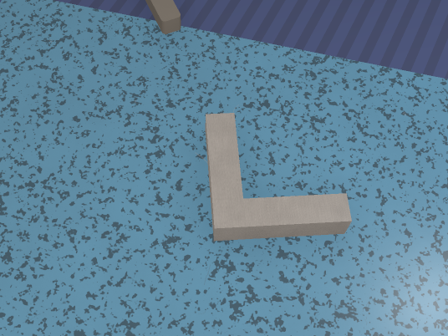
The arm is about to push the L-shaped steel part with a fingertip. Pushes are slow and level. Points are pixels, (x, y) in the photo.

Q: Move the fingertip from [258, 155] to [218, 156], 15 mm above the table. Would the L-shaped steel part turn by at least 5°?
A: Yes.
